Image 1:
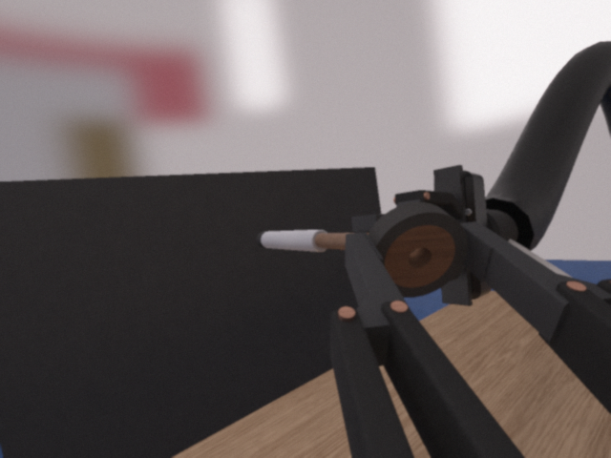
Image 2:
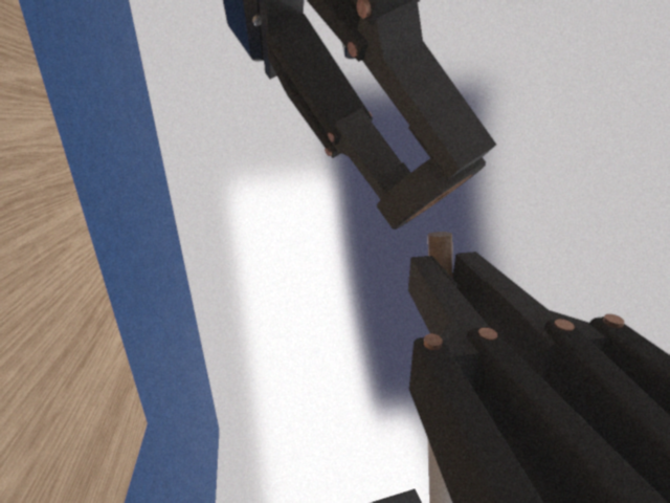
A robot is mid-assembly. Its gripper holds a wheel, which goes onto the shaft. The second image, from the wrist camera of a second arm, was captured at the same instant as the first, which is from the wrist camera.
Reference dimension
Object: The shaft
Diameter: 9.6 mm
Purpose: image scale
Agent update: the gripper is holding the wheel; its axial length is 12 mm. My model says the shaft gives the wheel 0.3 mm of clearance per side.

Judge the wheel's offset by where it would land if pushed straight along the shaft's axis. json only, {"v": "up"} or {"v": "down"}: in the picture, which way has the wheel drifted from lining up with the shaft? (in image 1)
{"v": "down"}

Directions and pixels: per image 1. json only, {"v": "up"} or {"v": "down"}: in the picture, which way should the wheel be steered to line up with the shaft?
{"v": "up"}

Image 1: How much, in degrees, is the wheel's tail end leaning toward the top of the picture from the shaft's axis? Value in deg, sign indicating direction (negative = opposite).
-28

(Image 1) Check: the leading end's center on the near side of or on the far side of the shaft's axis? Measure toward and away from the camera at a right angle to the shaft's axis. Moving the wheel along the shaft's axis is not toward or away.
far side

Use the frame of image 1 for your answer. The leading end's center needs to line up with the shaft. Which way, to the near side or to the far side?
near side

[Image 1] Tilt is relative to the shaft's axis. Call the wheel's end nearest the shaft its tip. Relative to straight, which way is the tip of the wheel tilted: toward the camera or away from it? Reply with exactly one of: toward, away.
away

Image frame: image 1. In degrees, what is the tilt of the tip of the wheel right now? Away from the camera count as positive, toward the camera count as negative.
+21°

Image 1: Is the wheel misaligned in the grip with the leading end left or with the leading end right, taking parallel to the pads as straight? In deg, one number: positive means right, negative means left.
0
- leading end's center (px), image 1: [408, 244]
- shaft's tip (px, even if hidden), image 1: [384, 242]
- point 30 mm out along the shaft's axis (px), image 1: [436, 243]
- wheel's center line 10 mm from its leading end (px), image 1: [418, 255]
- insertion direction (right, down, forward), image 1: [-0.50, 0.02, 0.87]
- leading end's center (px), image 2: [438, 199]
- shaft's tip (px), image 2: [439, 234]
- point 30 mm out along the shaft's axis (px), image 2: [438, 157]
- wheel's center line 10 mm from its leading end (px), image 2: [423, 178]
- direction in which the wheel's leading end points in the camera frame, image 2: [0.56, 0.82, -0.09]
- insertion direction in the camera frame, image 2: [0.09, 0.97, 0.24]
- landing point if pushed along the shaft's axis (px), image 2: [439, 234]
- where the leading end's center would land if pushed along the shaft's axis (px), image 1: [386, 243]

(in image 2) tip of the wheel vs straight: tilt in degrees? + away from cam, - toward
-10°

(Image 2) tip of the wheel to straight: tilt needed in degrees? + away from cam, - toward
+10°
